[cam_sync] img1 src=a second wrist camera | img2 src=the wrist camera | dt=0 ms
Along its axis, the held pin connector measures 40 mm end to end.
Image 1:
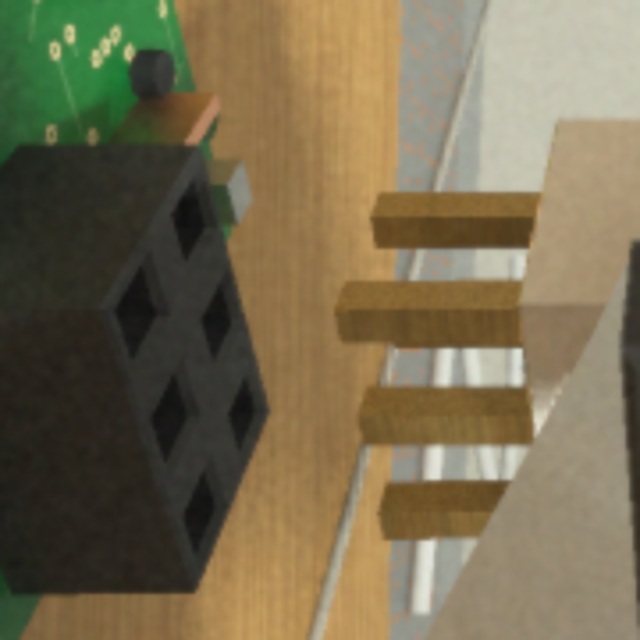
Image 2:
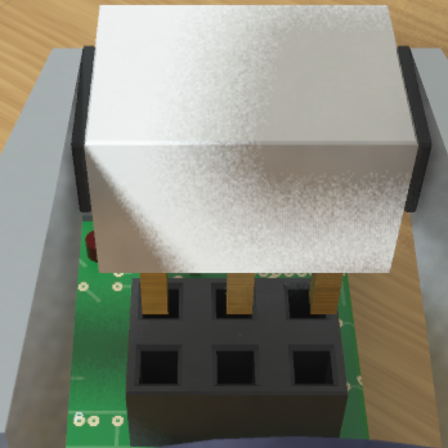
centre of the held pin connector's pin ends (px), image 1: [381, 366]
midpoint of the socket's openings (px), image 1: [200, 367]
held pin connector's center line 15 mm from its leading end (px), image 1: [546, 365]
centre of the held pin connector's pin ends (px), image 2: [237, 270]
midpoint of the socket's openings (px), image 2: [234, 332]
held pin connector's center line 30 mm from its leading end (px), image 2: [244, 126]
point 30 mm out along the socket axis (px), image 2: [240, 209]
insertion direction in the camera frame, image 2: [0.00, 0.71, 0.71]
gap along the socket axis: 16.3 mm
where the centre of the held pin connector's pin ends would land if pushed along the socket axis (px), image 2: [234, 332]
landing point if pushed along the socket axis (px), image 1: [200, 367]
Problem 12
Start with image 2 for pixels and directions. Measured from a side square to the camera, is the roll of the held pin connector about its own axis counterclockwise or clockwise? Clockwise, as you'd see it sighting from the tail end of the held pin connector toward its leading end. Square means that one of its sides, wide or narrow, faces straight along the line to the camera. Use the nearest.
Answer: counterclockwise
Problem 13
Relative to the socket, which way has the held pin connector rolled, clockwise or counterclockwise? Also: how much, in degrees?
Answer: 0 degrees
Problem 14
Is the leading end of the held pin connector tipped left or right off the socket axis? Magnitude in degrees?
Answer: 0 degrees
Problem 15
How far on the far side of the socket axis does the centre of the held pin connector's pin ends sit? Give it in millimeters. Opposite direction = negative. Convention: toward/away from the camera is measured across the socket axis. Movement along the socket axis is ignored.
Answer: 0.0
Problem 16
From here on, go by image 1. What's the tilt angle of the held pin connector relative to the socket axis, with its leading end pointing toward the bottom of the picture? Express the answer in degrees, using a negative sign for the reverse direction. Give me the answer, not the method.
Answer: 0
